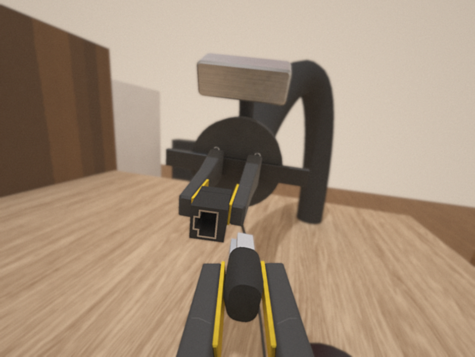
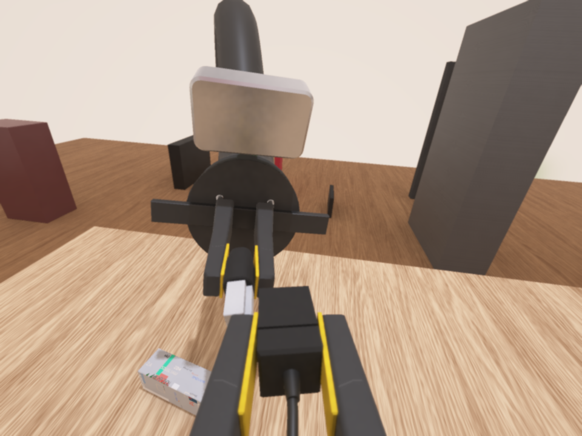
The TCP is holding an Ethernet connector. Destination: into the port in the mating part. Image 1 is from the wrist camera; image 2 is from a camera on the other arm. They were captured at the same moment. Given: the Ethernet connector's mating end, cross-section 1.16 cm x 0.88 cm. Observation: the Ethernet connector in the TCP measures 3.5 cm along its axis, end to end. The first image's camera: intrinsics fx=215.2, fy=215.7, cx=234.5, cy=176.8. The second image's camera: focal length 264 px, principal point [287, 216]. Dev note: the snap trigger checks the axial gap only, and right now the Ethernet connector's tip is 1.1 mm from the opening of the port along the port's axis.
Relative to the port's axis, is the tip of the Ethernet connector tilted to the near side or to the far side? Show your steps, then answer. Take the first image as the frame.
Tip at [242, 245]
30 mm back along its center line: [243, 292]
If it were straight, that would be at [239, 306]
The difference has a component of 12.8 px to the near side
At about 2.49 px/mm, that's 12.8 / 2.49 = 5.1 mm
Its back end leans asin(5.1 / 30) = 10° that way, so its tip points to the far side
=> far side

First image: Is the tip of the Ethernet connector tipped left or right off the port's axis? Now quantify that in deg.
0°

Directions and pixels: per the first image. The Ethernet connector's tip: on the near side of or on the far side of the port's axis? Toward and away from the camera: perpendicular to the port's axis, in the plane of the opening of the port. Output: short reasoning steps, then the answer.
The first image: tip at [242, 245], port at [207, 224]
The second image: tip at [236, 325], port at [284, 307]
Let g be the gap along the axis, d the offset away from the first image's camera, and s the offset to the right in the first image
s ≈ 16.8 mm
In the first image it looks 3.8 mm out along the axis: 0.55 g + 0.83 d - 0.13 s = 3.8
In the second image it looks -4.0 mm out along the axis: 0.67 g - 0.74 d + 0.01 s = -4.0
Solving: g = 1.0 mm, d = 6.5 mm
=> far side
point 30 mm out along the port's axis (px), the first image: [189, 276]
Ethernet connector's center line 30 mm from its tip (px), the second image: [240, 264]
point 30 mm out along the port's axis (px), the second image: [279, 258]
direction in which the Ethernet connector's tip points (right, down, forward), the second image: [0.10, 0.54, -0.84]
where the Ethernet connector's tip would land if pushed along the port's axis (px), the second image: [235, 327]
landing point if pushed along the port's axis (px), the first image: [242, 244]
